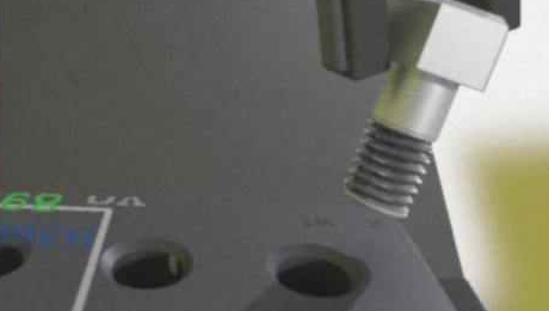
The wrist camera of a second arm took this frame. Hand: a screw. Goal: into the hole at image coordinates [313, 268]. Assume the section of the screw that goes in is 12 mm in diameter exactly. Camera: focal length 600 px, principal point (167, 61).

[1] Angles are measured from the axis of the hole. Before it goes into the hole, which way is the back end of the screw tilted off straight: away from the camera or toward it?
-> The back end is tilted 13° away from the camera.
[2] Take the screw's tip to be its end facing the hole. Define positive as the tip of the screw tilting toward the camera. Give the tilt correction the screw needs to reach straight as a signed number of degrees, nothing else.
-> -13
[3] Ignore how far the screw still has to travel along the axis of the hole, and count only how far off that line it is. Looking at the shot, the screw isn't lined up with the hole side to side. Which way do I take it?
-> Left
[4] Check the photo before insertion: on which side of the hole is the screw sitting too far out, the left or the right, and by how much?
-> The right, 8.7 mm
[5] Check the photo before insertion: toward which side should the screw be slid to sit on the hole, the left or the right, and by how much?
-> The left, 8.7 mm
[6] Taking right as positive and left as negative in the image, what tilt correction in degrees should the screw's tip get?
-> 15°
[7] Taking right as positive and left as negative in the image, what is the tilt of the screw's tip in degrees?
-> -15°
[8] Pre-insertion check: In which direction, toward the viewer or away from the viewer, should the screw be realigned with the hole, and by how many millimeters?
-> Toward the viewer, 11.9 mm
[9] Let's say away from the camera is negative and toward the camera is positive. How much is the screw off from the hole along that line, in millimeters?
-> -11.9 mm
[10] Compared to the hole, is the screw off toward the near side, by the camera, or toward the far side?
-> Toward the far side, 11.9 mm.
